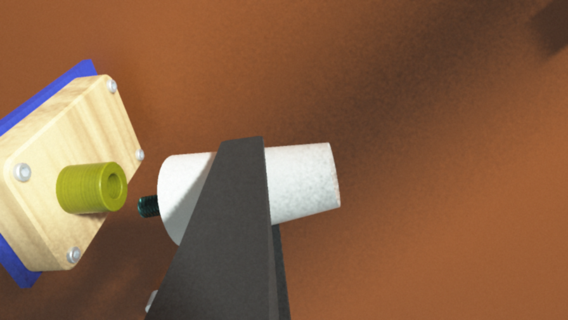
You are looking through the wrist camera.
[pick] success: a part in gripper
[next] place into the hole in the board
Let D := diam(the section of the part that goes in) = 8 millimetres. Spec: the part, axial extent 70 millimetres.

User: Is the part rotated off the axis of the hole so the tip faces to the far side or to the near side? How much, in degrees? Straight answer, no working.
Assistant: Far side, 4 deg

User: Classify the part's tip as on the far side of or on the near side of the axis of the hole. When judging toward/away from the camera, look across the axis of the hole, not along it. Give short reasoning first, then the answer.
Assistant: Tip at (143, 207), hole at (114, 186)
Gap along the axis ≈ 9.2 mm
Pushed straight in, it lands at (119, 209)
Its miss has a component of 3.5 px to the far side
Scale that way ≈ 1.51 px/mm
Offset = 3.5 / 1.51 = 2.3 mm
Answer: Far side
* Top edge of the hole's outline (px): (114, 173)
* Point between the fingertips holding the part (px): (251, 176)
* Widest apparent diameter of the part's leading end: 21 px
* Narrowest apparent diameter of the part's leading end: 12 px
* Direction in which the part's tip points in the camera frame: [-0.96, 0.18, 0.21]
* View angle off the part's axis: 58 deg
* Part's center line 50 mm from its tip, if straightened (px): (278, 198)
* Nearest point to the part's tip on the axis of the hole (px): (138, 184)
